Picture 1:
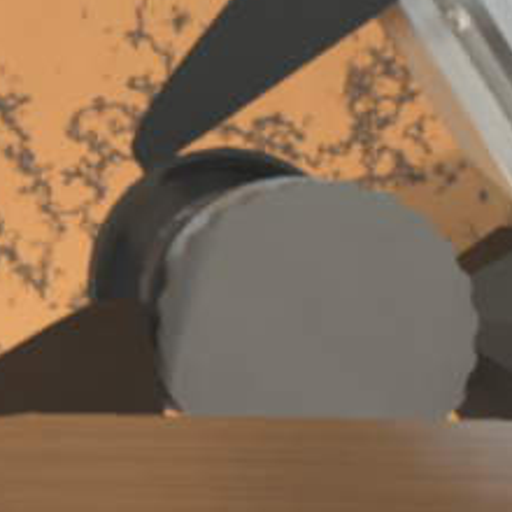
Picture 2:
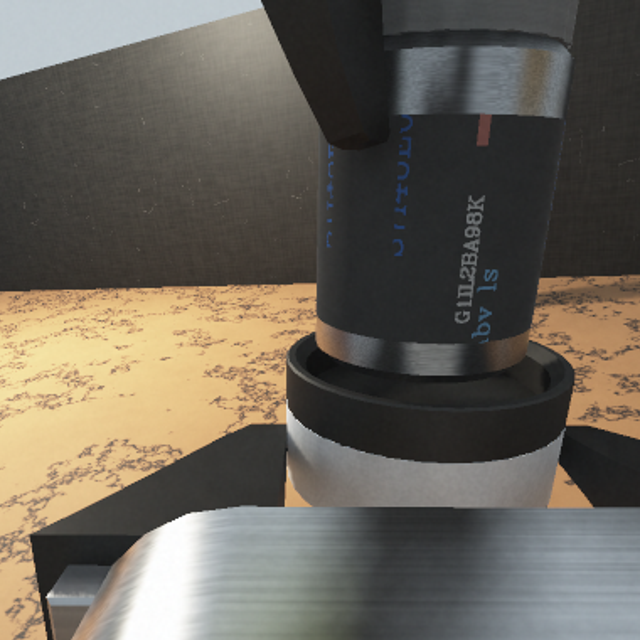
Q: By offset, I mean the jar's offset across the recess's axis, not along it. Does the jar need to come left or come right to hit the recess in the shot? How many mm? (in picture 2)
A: Right, 1 mm
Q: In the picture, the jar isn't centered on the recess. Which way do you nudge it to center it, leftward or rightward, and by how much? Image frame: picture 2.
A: Rightward, 1 mm
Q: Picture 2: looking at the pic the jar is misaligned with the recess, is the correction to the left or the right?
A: to the right
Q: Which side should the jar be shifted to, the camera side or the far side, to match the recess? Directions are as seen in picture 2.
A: The far side, 2 mm.
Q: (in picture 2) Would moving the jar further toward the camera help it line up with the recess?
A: No
